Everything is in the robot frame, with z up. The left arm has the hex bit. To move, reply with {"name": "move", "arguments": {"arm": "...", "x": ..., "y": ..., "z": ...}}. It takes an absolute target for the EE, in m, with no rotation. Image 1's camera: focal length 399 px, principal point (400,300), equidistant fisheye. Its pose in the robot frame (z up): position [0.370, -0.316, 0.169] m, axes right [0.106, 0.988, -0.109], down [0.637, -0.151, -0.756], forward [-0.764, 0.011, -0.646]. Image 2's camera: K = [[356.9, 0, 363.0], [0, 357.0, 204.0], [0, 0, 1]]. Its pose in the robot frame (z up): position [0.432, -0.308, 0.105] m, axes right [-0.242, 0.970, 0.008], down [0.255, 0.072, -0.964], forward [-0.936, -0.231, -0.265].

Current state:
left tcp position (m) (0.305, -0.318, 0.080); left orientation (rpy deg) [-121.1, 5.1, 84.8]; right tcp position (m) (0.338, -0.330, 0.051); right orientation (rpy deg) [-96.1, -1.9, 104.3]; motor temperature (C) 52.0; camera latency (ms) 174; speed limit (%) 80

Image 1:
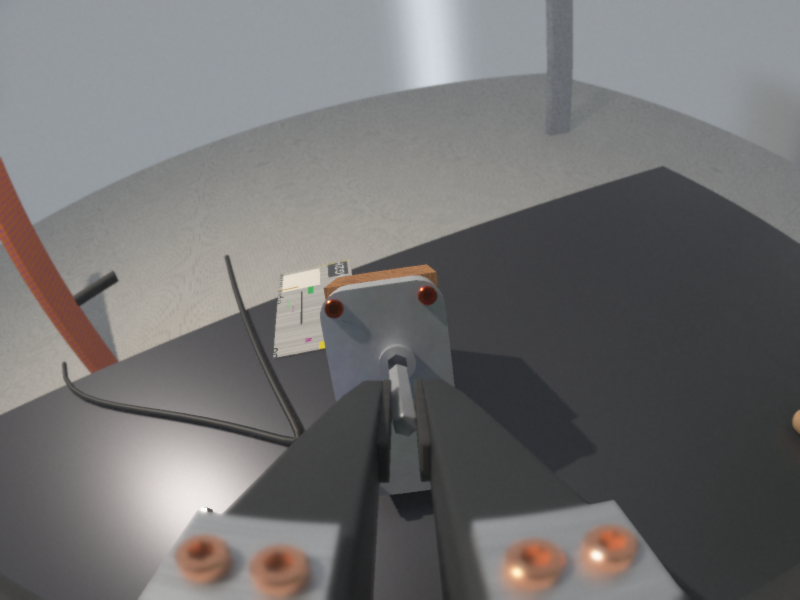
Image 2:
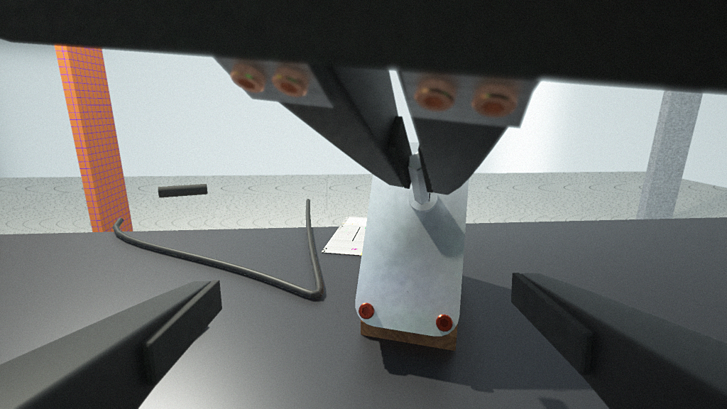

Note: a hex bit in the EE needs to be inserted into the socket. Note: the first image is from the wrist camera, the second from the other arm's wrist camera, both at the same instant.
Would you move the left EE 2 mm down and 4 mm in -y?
{"name": "move", "arguments": {"arm": "left", "x": 0.305, "y": -0.322, "z": 0.078}}
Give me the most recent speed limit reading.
80%
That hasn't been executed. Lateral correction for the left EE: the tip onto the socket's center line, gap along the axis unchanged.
{"name": "move", "arguments": {"arm": "left", "x": 0.304, "y": -0.318, "z": 0.081}}
